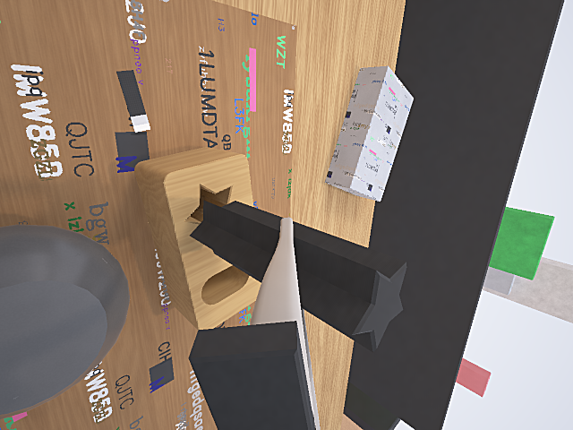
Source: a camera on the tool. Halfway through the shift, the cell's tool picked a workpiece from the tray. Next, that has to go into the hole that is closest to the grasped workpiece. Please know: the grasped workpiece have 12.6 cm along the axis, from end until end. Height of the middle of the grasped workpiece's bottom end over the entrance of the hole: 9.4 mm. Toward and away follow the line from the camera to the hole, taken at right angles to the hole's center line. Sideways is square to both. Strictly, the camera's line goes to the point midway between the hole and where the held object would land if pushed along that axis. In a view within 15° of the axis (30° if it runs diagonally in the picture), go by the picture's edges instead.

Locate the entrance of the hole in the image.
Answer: (214, 210)

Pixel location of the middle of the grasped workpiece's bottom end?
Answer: (216, 224)

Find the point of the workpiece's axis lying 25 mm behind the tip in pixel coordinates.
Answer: (237, 234)

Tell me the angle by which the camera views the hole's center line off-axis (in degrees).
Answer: 36

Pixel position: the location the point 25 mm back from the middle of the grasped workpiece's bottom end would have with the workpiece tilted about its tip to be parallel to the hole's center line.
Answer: (238, 235)

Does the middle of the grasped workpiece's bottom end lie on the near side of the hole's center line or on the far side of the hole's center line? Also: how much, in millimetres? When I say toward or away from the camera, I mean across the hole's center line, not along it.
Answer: 0.1 mm to the near side

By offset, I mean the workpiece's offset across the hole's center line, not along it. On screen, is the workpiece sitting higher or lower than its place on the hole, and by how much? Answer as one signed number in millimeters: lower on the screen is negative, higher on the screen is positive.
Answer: -7.7 mm

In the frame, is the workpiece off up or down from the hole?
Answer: down

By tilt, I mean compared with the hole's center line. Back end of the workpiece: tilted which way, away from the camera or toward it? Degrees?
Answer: Toward the camera, 2°

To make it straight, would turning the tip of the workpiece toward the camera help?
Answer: Yes

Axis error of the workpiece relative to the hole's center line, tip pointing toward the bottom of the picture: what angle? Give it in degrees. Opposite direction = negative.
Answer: 0

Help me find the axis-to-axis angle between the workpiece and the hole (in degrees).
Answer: 2
